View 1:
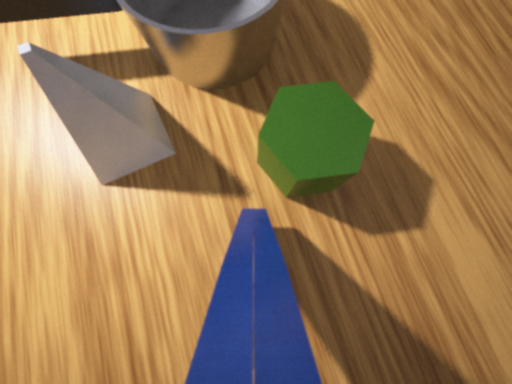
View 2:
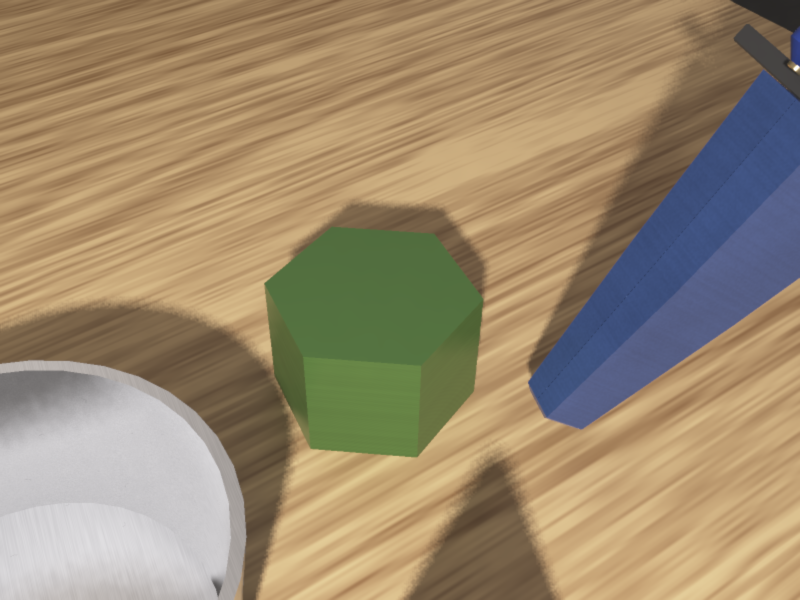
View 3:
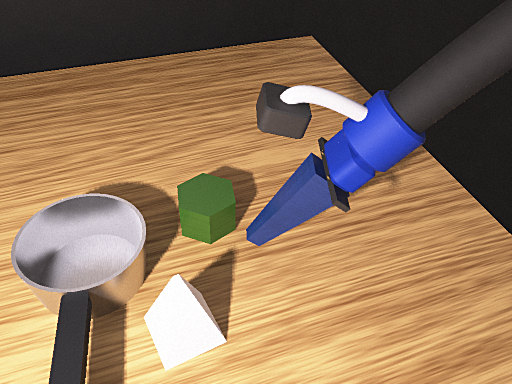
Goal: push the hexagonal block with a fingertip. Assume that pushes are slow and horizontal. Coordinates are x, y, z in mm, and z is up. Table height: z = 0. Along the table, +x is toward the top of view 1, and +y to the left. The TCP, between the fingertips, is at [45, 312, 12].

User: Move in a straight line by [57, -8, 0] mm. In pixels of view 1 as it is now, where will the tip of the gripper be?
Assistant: [265, 138]

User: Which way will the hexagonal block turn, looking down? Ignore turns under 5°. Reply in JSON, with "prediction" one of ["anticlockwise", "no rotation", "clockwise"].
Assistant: {"prediction": "clockwise"}

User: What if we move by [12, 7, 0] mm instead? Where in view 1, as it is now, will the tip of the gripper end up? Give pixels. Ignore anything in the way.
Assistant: [242, 200]
